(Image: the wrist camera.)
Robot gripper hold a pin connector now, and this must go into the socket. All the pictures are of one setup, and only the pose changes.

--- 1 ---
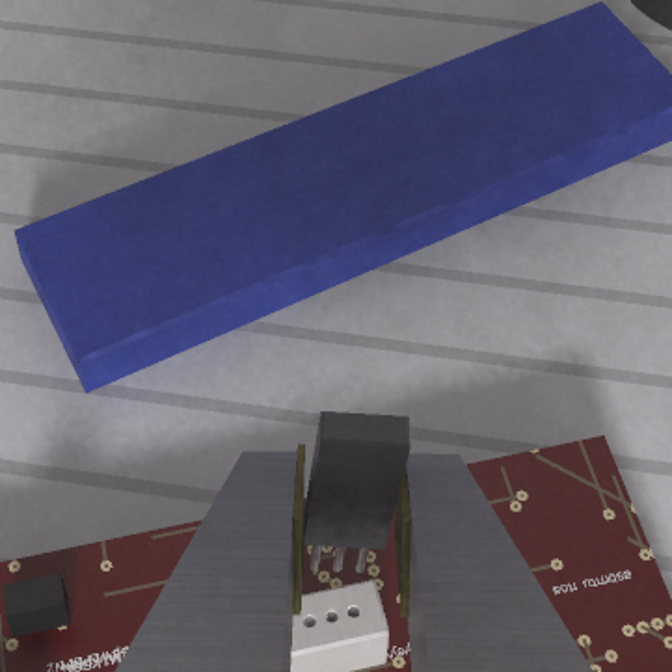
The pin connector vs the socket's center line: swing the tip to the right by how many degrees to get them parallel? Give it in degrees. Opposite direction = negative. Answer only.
+5.2
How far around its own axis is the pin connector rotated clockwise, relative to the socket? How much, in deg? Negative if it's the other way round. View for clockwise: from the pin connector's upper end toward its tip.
+14.0
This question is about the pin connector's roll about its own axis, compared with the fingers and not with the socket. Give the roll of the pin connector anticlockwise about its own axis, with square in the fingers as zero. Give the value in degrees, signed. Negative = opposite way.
+0.1
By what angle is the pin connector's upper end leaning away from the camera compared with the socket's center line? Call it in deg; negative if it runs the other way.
+3.2

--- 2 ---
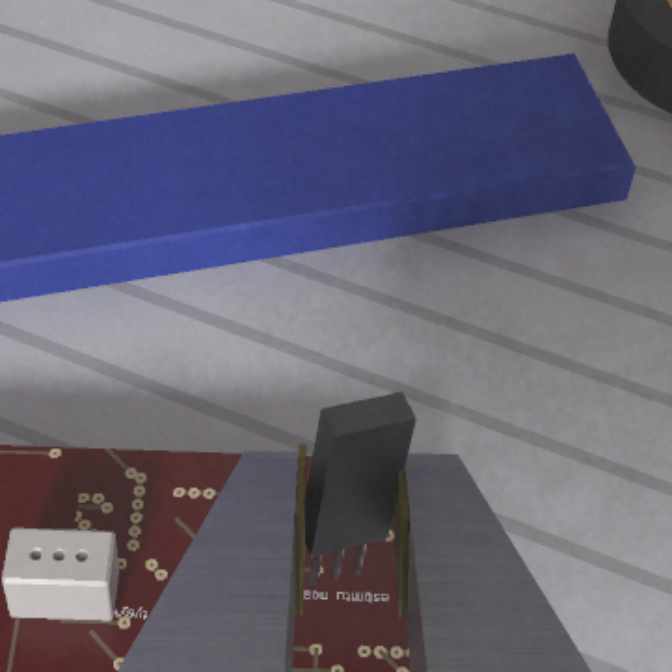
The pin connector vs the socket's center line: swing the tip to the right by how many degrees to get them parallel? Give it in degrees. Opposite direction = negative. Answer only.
+4.9
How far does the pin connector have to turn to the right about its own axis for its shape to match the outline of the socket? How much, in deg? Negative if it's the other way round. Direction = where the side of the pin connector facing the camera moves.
-20.3
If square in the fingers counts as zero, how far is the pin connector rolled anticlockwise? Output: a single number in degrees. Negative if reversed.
+20.8
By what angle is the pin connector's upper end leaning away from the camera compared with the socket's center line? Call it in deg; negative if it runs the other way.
+5.6

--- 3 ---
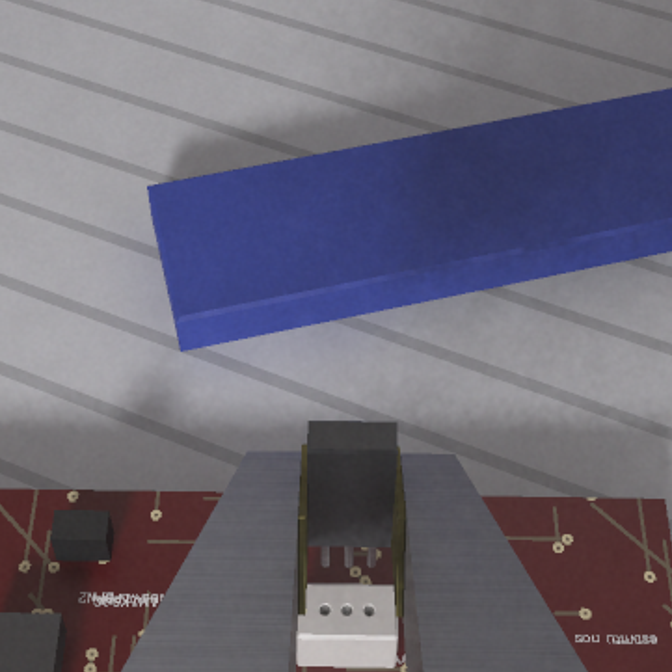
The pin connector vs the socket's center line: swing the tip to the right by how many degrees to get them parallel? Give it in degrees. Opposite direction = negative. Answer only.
0.0
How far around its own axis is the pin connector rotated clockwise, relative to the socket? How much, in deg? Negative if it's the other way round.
0.0
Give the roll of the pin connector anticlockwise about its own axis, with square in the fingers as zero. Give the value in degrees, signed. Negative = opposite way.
0.0
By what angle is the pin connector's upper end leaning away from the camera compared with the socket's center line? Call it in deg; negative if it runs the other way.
0.0

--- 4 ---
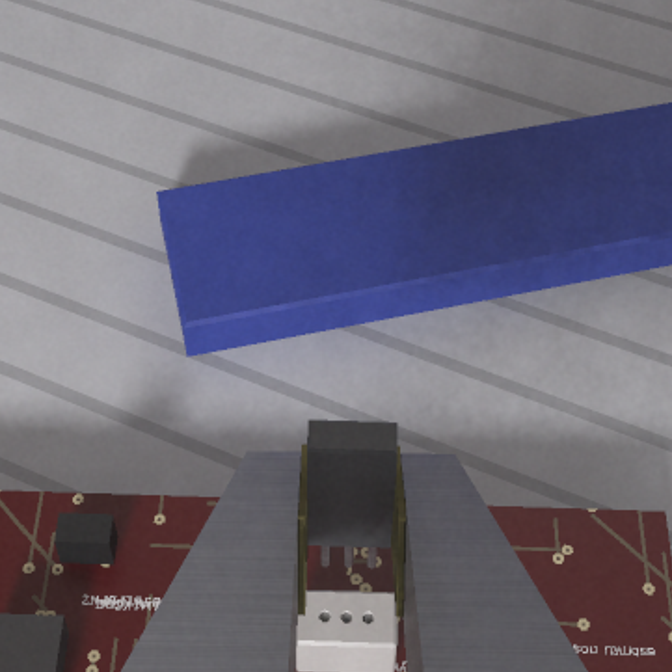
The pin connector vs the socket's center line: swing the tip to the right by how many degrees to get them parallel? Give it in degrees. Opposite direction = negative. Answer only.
0.0
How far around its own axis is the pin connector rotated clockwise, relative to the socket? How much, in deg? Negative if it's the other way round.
0.0
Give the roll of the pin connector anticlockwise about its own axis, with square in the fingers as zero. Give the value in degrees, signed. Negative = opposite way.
-1.0
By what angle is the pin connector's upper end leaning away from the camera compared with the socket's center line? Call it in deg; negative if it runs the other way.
0.0

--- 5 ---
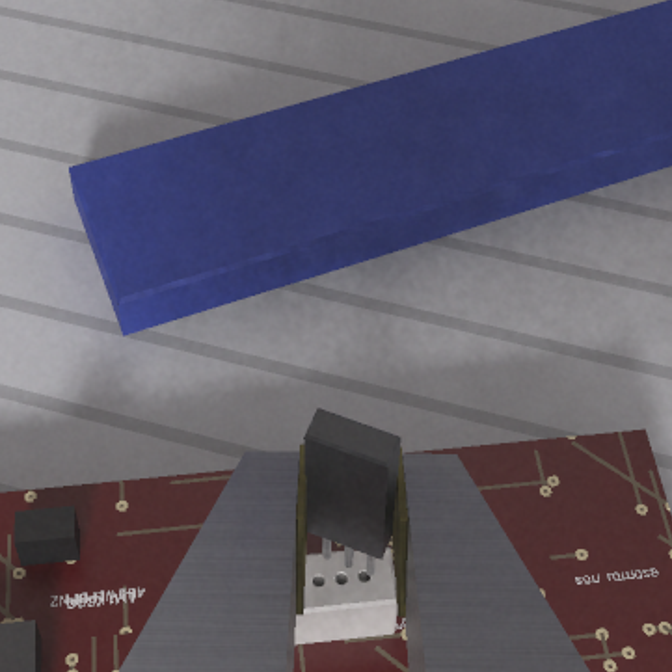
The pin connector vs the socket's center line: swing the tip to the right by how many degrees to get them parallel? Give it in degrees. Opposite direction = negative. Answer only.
-0.6
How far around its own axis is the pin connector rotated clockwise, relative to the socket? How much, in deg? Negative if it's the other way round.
+28.7
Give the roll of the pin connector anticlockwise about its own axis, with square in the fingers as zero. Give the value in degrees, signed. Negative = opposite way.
-21.1
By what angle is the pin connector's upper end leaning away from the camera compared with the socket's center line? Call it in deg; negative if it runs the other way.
-0.3

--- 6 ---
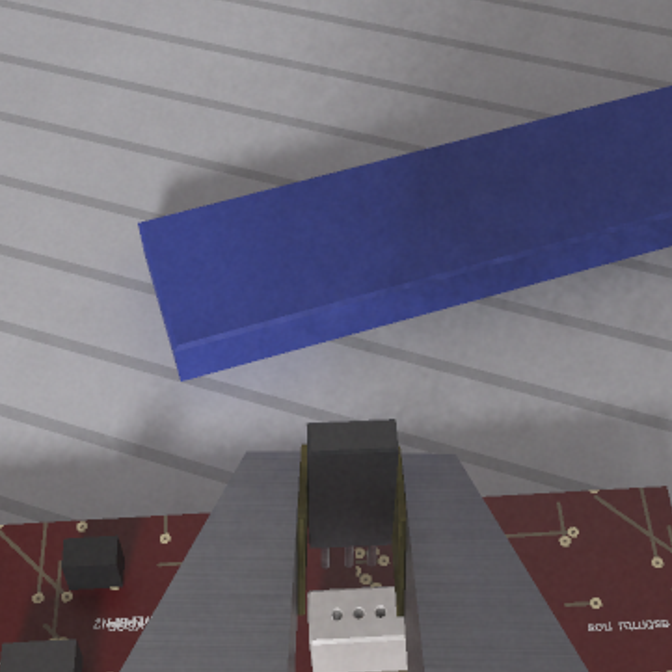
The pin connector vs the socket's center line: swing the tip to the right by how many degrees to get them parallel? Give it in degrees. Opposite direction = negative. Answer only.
+2.7
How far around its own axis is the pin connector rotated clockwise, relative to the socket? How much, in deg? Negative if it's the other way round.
-0.8
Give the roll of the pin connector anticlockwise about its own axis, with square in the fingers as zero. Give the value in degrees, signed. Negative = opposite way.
+3.9
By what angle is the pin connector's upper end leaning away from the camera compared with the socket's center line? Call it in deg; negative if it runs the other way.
-3.0

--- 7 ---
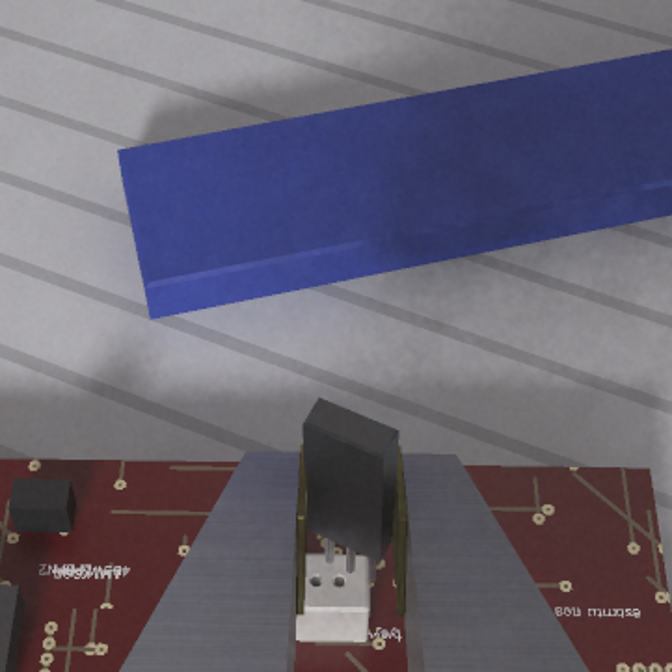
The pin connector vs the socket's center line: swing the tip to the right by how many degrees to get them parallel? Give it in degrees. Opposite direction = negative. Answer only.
-0.8
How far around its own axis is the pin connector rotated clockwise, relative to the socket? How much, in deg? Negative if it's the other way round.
+26.1
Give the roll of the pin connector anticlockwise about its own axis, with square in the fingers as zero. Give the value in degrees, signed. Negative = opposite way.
-26.1
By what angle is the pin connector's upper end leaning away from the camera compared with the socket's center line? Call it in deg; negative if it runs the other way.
+3.6

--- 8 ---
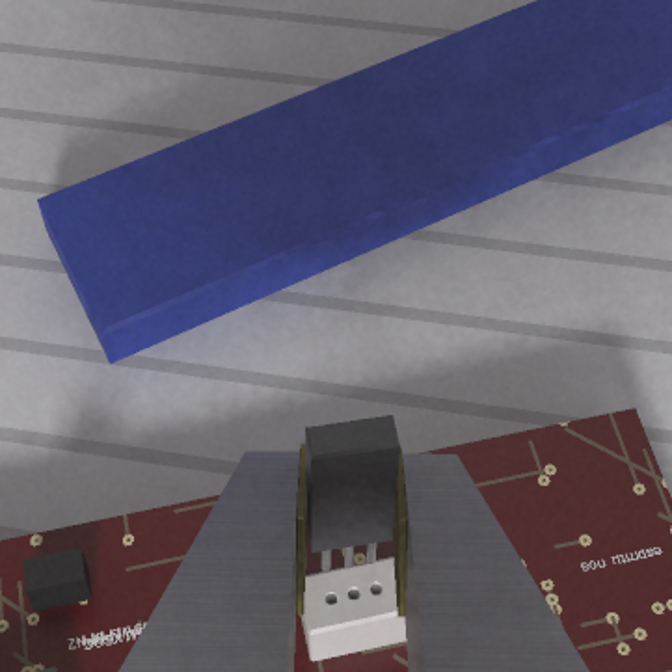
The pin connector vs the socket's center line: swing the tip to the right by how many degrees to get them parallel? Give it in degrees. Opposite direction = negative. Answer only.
+1.7
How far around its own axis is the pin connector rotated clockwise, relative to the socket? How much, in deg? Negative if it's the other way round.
+2.5
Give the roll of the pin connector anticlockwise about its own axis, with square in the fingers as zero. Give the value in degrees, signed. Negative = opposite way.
+10.5
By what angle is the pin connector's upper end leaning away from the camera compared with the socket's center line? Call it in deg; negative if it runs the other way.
+1.8
